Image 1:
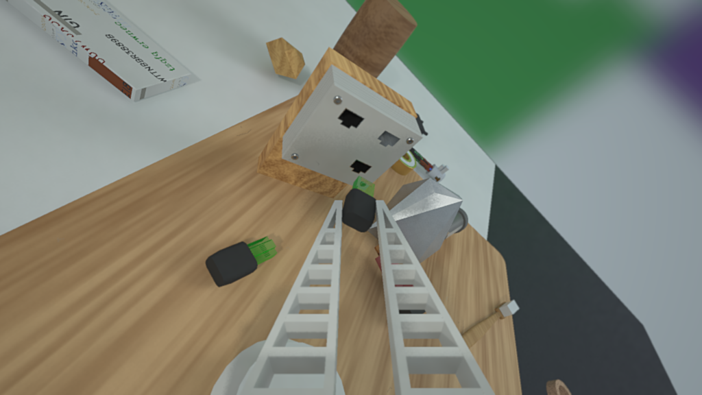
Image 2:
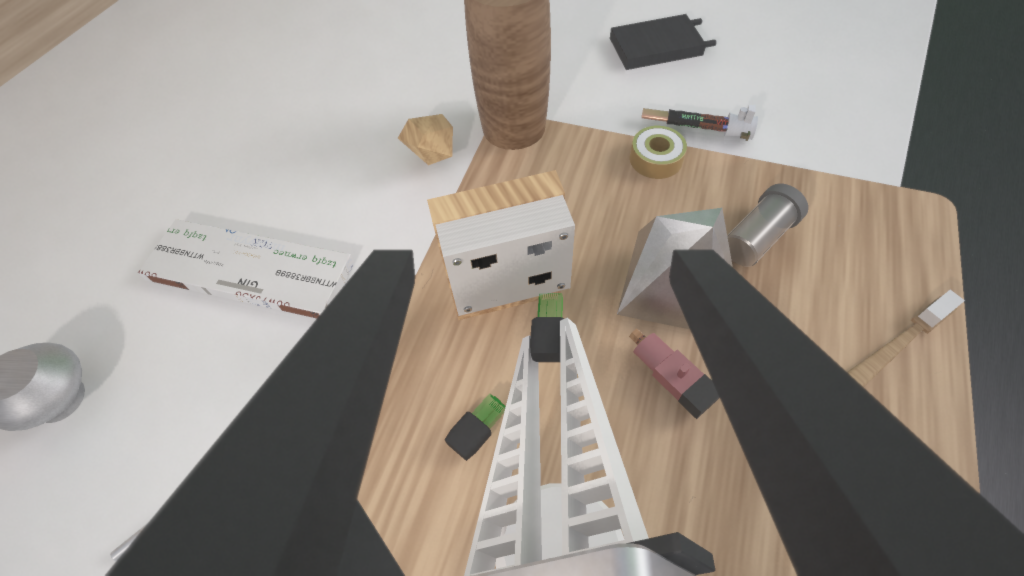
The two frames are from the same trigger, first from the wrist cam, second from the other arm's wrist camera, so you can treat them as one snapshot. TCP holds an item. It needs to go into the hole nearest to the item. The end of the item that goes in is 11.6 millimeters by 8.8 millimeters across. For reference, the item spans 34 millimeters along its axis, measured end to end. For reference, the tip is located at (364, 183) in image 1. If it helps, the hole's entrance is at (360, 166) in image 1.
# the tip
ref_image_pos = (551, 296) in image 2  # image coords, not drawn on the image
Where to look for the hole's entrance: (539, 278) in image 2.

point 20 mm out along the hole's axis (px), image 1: (365, 191)
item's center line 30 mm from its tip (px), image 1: (357, 217)
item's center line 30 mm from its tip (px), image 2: (548, 349)
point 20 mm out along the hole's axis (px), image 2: (551, 310)
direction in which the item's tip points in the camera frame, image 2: [0.09, -0.84, 0.53]
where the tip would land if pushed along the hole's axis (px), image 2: (545, 279)
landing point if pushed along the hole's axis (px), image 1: (361, 170)
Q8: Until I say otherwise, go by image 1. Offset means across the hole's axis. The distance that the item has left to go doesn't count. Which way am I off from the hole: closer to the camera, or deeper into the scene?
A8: Deeper into the scene.
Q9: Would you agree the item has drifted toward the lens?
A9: No
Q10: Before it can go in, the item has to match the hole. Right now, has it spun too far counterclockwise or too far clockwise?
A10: counterclockwise
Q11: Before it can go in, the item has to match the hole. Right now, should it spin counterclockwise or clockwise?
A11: clockwise
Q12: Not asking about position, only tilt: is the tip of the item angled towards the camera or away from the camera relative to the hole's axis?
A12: away
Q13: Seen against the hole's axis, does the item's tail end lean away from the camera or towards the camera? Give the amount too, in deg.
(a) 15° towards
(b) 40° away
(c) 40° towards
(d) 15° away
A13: a
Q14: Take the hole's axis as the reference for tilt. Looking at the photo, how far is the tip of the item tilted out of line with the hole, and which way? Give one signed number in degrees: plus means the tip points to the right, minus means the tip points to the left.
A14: 13°
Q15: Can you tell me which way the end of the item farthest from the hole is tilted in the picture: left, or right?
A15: Left
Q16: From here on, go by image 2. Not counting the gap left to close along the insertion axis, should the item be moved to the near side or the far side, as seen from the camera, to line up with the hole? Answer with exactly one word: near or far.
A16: near
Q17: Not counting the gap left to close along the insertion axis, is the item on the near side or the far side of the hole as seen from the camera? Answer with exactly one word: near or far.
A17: far
